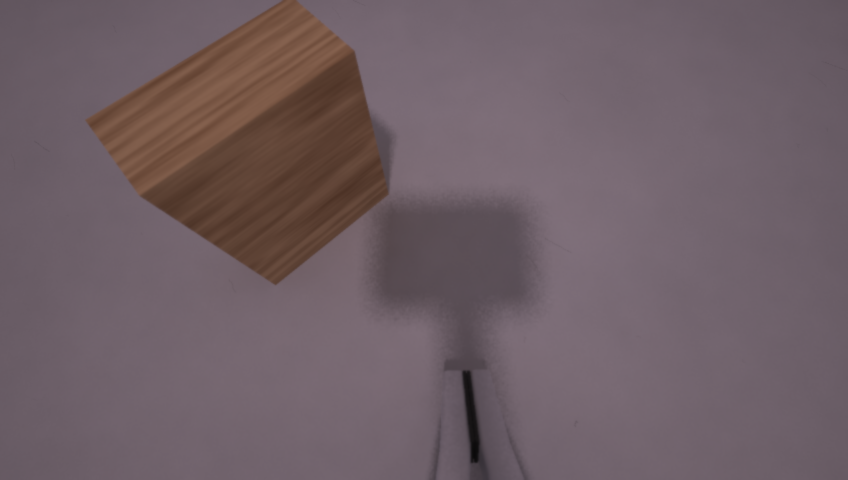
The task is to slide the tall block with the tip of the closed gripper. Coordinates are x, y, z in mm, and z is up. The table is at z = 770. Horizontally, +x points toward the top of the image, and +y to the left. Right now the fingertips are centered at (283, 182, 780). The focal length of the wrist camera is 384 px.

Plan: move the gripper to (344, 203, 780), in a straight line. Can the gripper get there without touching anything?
Yes.
